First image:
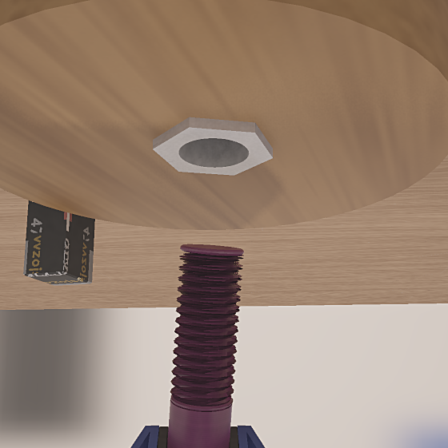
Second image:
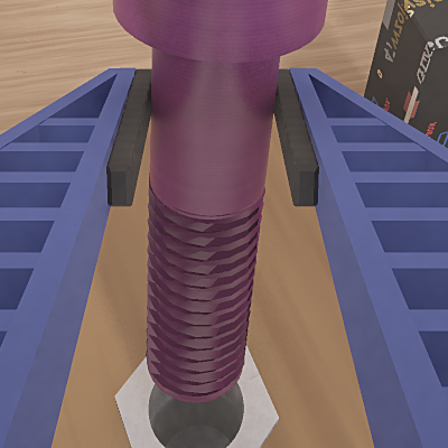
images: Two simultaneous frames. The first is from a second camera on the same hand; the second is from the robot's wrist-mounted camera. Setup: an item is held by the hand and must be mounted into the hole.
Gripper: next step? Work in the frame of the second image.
Tilt the item's rear end 4° left and 18° toward the camera, pivoting on its tip. Then guide it straight in.
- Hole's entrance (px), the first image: x=213, y=153
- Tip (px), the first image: x=212, y=246
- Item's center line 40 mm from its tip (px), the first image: x=200, y=406
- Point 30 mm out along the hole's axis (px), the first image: x=212, y=272
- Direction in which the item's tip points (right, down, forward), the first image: [0.07, -0.99, -0.13]
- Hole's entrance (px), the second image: x=196, y=406
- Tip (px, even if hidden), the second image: x=195, y=360
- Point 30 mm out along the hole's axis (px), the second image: x=193, y=348
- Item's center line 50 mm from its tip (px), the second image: x=212, y=104
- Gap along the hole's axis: 23.7 mm
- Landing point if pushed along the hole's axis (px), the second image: x=197, y=404
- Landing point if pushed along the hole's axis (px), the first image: x=213, y=154
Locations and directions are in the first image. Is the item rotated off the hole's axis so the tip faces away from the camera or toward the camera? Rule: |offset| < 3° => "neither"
Toward
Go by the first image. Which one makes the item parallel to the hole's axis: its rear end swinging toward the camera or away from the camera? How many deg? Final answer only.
Toward, 18°
